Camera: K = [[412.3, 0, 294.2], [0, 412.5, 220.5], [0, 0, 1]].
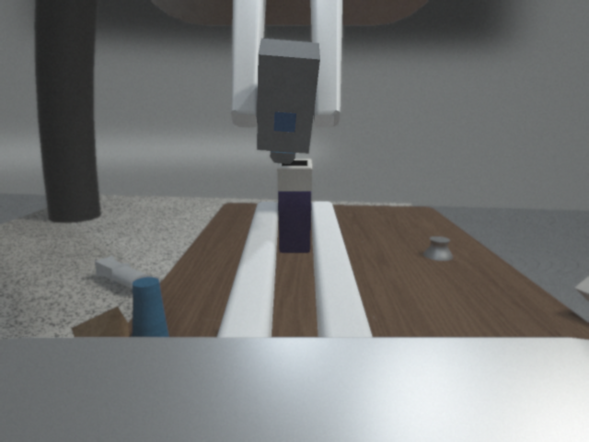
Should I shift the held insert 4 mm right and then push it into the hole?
Not yet. Swing the held insert's back end 4° left and 14° to the far side, pivoting on its tip. Then make that move, and push it straight in.
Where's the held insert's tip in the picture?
[282, 160]
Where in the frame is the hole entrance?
[294, 163]
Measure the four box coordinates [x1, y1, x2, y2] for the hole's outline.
[281, 160, 308, 166]
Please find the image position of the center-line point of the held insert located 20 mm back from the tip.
[286, 103]
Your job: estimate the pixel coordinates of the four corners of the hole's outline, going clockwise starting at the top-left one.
[281, 160], [307, 160], [308, 166], [281, 166]
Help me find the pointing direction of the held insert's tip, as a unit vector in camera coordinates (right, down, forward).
[-0.08, 0.71, 0.70]
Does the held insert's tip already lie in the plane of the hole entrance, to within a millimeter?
Yes
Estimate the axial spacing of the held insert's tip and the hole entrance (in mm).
1
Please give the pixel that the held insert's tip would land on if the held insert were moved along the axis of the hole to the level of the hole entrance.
[282, 162]
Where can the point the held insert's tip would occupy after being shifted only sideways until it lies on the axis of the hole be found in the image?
[294, 161]
